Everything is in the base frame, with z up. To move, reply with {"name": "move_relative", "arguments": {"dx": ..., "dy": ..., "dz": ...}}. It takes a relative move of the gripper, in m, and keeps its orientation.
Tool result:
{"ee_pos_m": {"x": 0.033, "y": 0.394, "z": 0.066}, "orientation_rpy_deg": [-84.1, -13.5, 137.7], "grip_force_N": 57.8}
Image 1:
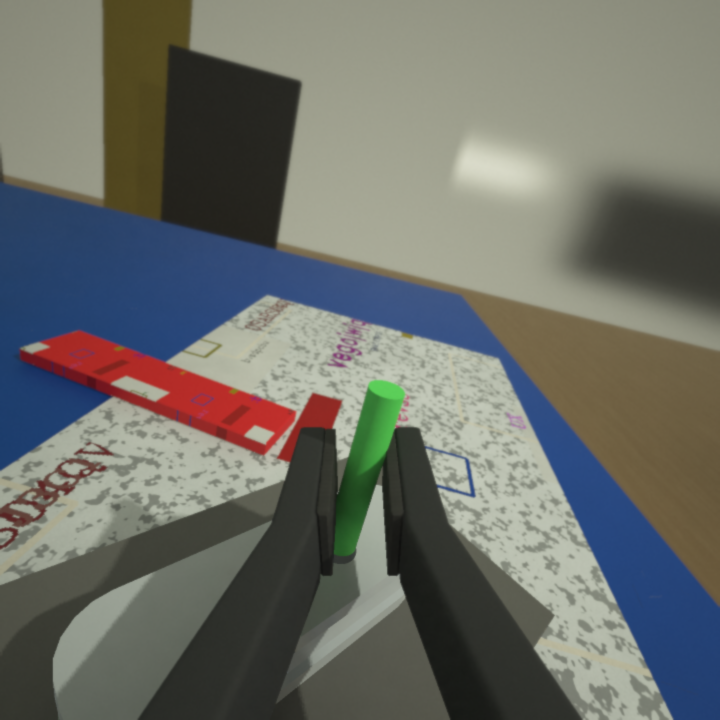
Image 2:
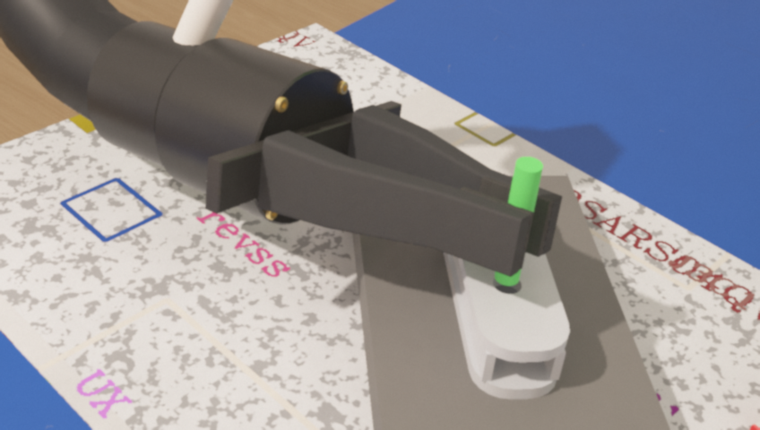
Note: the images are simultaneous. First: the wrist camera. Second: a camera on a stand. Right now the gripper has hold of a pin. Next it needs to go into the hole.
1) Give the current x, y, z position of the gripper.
{"x": 0.033, "y": 0.394, "z": 0.066}
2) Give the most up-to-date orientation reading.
[-84.1, -13.5, 137.7]
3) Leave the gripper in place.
{"name": "move_relative", "arguments": {"dx": 0.000, "dy": 0.000, "dz": 0.000}}
